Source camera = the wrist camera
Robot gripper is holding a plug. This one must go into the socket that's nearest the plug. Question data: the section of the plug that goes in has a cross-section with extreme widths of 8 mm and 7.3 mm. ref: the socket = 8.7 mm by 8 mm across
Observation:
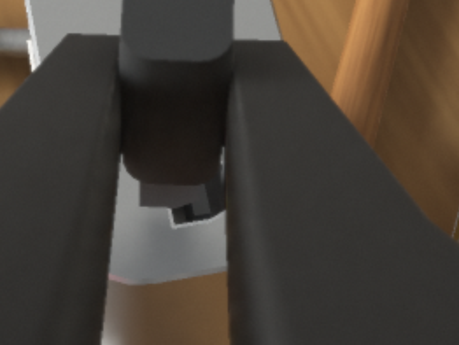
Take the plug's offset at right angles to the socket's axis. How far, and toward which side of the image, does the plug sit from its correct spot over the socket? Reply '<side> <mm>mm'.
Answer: left 3.6mm
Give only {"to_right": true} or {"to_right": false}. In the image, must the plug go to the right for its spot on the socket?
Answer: {"to_right": true}
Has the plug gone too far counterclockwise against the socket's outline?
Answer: No
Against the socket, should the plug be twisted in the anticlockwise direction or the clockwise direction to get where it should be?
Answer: anticlockwise
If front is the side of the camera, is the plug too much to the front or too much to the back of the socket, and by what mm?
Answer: Too much to the front, 3.2 mm.
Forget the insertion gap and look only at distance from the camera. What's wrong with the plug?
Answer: Too close to the camera.
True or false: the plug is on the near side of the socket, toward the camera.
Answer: True
